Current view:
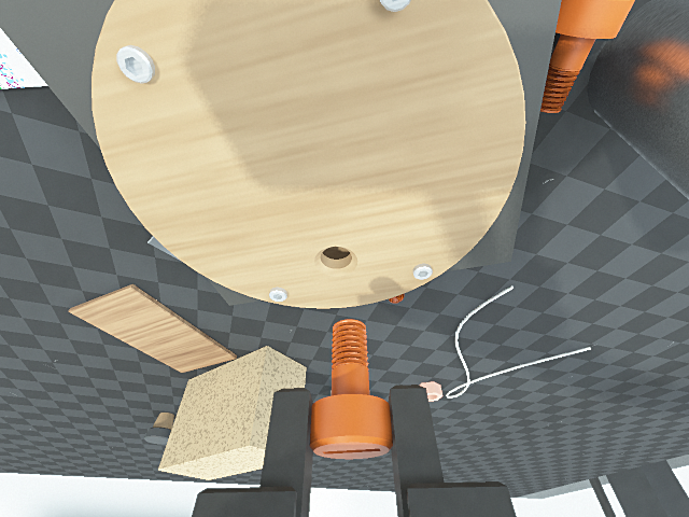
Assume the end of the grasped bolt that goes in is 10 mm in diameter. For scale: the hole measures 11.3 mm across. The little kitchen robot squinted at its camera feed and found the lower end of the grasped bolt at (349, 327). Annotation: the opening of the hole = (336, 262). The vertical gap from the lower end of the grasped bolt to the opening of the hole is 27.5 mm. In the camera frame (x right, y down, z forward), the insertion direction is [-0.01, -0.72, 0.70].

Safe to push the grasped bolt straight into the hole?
Not yet. Swing the grasped bolt's tail end 3° closer to the camera, pivoting on its leading end. Move the grasped bolt 4 mm left and 1 mm farther from the camera. Then slide it straight in.
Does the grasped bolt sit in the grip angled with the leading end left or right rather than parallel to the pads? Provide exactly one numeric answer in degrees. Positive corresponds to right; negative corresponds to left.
0
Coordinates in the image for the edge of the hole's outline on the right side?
(352, 262)
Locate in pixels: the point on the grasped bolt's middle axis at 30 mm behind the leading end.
(351, 442)
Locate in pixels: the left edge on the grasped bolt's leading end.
(332, 327)
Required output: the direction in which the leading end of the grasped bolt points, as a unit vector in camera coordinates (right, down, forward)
[-0.01, -0.75, 0.66]
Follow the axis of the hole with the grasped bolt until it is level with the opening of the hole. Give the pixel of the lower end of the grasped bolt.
(348, 259)
